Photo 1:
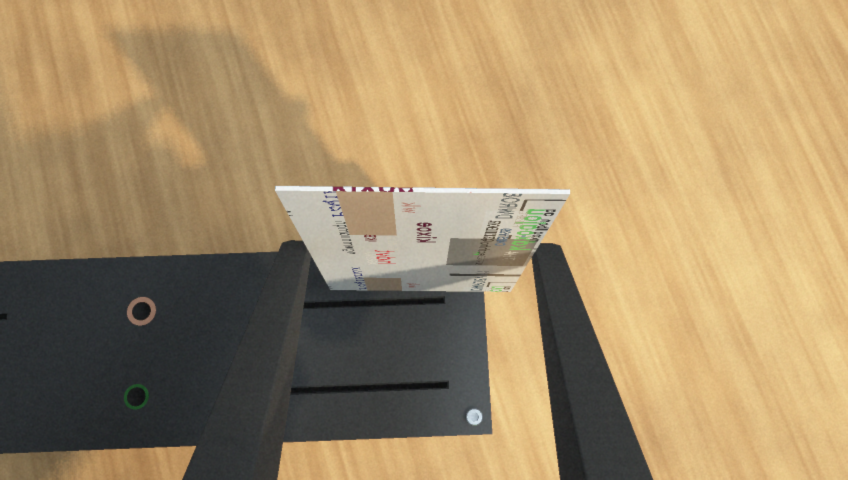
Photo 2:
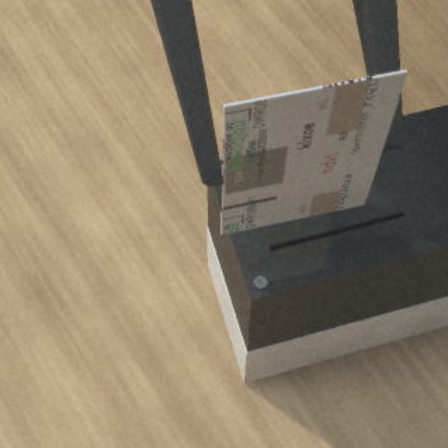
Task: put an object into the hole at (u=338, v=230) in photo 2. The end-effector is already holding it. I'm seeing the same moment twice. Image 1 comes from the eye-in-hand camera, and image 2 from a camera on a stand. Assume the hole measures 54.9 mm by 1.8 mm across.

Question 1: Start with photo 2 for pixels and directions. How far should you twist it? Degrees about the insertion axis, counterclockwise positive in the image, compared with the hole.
+2.7

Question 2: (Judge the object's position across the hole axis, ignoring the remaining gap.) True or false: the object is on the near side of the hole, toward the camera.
True

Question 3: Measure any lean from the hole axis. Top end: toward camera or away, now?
toward

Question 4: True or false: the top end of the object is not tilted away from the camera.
True

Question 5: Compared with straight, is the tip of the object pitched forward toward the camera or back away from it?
The tip is pitched back away from the camera.

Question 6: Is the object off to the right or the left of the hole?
It's off to the left.
